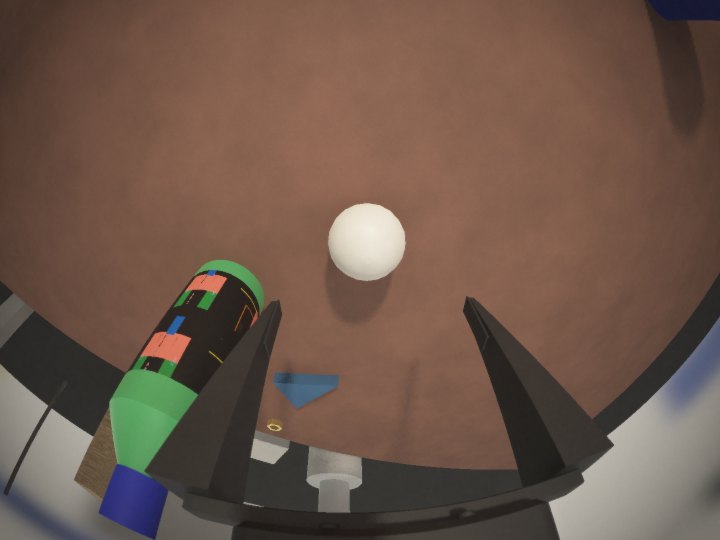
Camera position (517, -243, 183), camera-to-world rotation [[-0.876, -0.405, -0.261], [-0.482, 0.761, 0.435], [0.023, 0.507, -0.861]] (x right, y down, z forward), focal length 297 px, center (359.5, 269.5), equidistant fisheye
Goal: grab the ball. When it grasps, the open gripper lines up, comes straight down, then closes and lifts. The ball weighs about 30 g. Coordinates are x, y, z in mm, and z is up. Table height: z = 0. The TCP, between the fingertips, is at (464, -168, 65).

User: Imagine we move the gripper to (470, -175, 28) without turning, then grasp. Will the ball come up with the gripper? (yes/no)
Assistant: yes
